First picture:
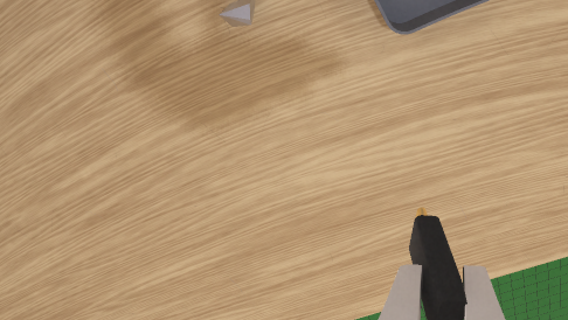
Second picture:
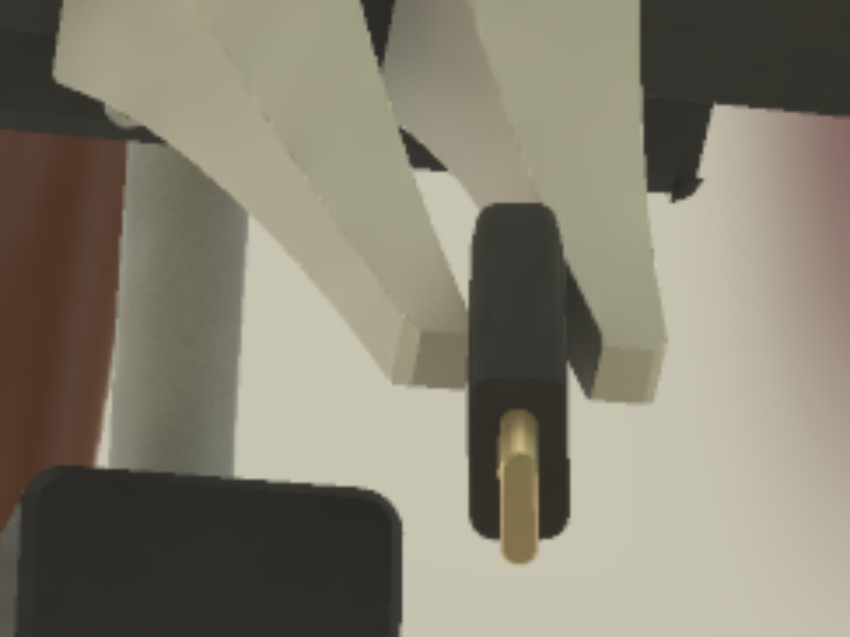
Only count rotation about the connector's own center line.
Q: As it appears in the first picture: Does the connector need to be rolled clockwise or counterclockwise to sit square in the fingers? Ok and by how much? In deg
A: 11 degrees counterclockwise
